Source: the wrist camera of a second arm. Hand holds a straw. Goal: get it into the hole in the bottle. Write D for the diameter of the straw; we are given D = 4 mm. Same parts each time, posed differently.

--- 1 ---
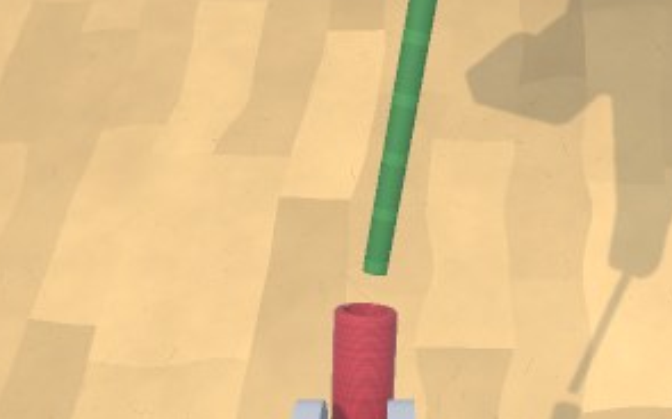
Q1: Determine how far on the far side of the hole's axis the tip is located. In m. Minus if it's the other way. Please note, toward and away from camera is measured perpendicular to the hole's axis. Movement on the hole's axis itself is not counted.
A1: 0.0024

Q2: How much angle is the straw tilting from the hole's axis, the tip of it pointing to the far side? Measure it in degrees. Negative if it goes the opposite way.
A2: 6

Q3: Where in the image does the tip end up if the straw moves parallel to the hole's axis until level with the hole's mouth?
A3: [373, 306]

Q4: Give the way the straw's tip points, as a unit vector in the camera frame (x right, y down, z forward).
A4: [-0.19, 0.89, 0.42]

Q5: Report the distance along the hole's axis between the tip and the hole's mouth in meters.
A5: 0.0058 m

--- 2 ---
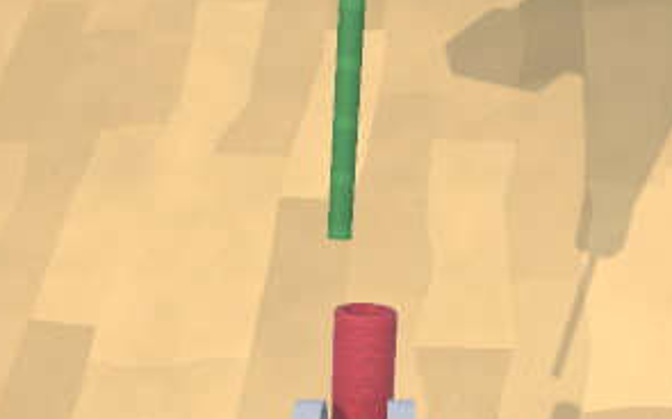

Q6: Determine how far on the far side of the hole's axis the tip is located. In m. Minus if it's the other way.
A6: 0.0080

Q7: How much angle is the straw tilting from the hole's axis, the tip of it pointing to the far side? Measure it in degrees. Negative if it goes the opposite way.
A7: 3

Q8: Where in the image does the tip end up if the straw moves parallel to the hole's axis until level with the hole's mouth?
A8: [337, 297]

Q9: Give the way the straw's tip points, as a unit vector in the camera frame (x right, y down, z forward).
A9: [-0.08, 0.93, 0.36]

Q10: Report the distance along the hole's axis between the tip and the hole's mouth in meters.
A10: 0.0102 m

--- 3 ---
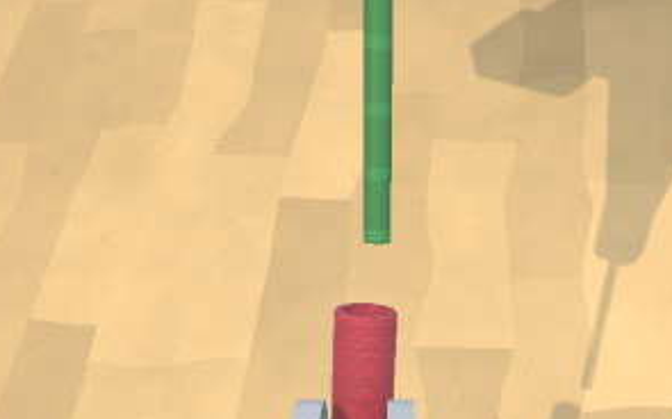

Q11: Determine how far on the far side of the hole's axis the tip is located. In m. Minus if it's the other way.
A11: -0.0087

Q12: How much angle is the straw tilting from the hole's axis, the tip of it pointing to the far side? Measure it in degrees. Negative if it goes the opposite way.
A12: 1

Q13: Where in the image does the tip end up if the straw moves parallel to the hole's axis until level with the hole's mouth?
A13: [373, 323]

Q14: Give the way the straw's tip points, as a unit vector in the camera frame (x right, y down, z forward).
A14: [-0.02, 0.94, 0.34]

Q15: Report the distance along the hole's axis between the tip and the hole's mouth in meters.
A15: 0.0125 m
